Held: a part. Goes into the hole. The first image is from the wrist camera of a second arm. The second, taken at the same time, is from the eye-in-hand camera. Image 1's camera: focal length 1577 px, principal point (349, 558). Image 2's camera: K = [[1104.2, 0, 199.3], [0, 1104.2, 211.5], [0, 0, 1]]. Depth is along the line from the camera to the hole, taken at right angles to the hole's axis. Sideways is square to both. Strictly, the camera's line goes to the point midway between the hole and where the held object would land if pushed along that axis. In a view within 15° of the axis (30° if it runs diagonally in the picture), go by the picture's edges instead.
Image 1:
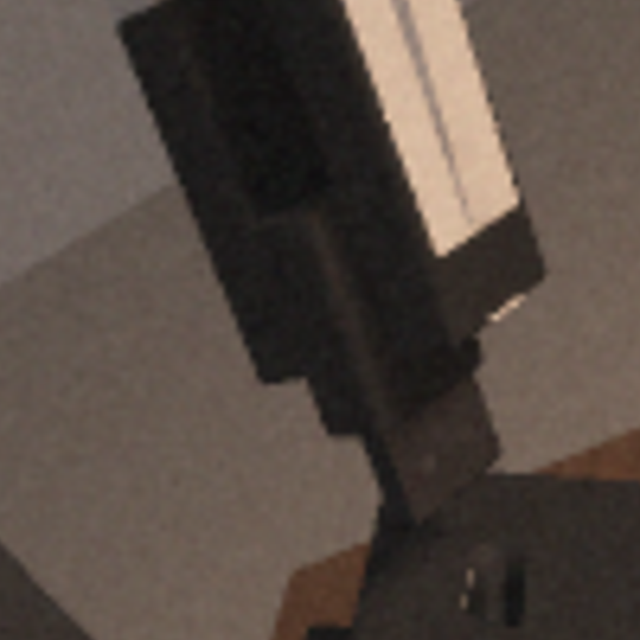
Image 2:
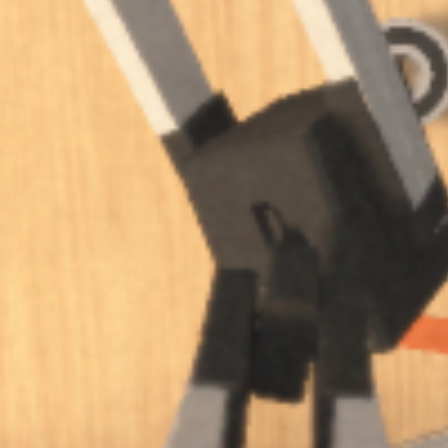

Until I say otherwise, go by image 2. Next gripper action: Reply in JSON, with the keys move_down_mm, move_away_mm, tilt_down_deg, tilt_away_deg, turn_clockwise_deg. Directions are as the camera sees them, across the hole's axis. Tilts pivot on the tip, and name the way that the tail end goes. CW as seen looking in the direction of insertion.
{"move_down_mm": -4.1, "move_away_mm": 3.9, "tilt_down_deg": -16, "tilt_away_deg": 18, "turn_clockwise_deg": -30}
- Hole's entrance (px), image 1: (496, 580)
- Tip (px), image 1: (443, 492)
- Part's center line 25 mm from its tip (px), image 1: (345, 229)
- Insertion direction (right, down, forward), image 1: [-0.01, 0.86, 0.51]
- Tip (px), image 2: (289, 266)
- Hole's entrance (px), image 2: (278, 242)
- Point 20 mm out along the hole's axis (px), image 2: (221, 292)
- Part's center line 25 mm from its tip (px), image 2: (285, 341)
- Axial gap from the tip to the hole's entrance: 7.6 mm
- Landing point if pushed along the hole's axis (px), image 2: (309, 247)
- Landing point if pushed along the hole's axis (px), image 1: (440, 565)
